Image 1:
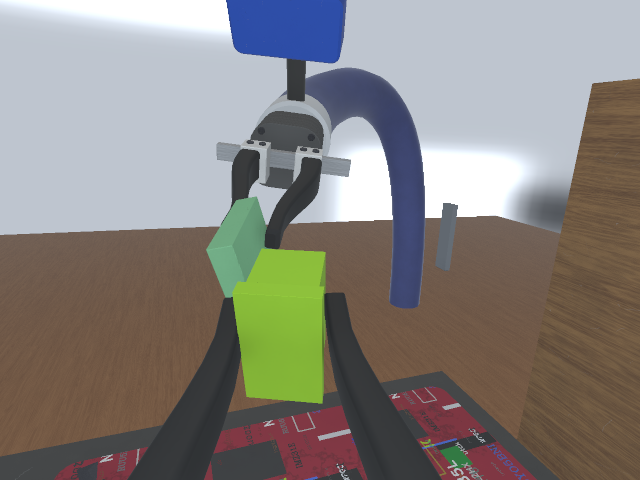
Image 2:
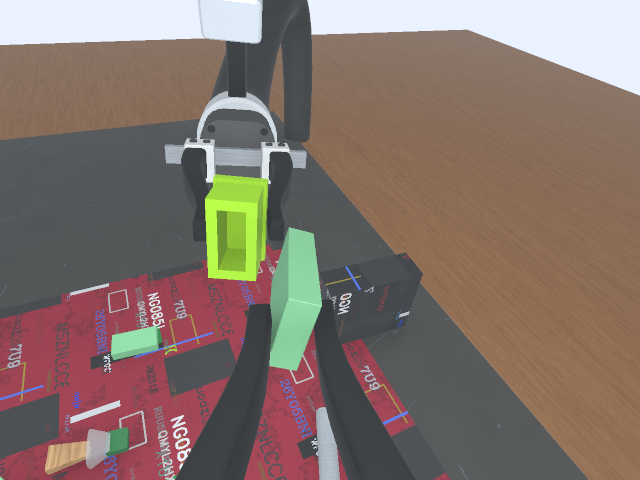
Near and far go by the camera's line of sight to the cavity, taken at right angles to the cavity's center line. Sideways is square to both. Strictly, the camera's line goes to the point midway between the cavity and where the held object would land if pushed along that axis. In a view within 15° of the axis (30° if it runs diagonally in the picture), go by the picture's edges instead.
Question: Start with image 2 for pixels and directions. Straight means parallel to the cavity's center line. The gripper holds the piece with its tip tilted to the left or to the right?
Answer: The tip is tilted to the left.
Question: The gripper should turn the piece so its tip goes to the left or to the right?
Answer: So the tip goes to the right.
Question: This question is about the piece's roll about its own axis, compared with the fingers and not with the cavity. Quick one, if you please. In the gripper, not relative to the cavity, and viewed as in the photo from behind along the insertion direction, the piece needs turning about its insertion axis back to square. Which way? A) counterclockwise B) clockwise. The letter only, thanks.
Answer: A
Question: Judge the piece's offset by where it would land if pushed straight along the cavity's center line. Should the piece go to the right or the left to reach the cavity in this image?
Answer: The left
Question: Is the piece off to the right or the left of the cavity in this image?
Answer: The right
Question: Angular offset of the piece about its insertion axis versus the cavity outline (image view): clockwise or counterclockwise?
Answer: clockwise
